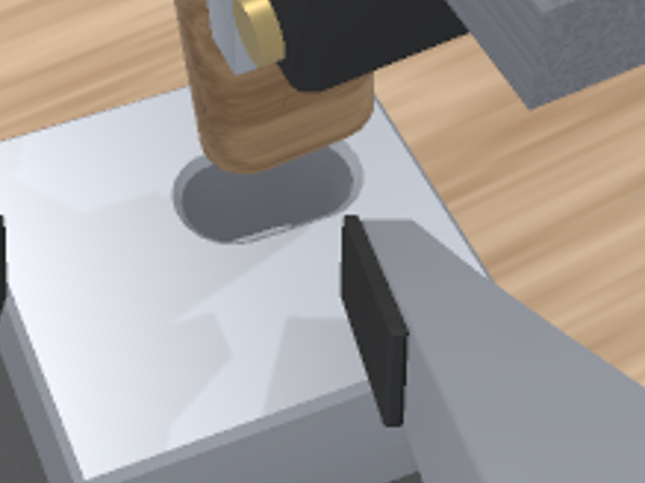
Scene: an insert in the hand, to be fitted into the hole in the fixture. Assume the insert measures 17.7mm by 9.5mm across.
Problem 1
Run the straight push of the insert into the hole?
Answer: Not yet. Swing the insert's tail end 8° right, pivoting on its lower end. Move the insert 1.1 mm left and 0.9 mm closer to the camera. Then slide it straight in.

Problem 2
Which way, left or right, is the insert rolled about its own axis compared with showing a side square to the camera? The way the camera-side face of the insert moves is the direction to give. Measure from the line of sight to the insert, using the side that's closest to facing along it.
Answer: Right

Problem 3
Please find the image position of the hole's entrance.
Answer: x=268, y=184

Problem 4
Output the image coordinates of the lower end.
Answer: x=286, y=119

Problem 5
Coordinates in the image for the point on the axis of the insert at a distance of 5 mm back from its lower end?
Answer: x=283, y=85

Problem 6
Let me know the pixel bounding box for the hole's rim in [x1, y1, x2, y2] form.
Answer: [182, 135, 353, 235]

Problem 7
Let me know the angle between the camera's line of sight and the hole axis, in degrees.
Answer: 38

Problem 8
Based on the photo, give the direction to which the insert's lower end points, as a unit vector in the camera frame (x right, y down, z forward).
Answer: [0.13, 0.56, 0.82]

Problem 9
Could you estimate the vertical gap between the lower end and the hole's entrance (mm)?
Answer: 9.4

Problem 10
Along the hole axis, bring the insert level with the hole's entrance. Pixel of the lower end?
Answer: x=279, y=178
